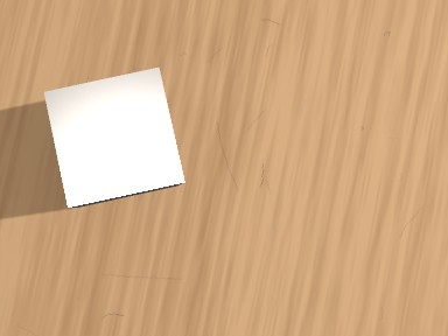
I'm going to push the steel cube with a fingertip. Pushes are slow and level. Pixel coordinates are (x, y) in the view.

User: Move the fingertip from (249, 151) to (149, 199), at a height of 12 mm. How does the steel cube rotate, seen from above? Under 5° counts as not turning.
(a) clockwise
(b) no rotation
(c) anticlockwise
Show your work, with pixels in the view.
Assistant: In the view, it goes mostly left.
The center of mass is at (116, 142).
The push's line passes below the center of mass.
Pushing left, below the center of mass, turns it clockwise.
Answer: a
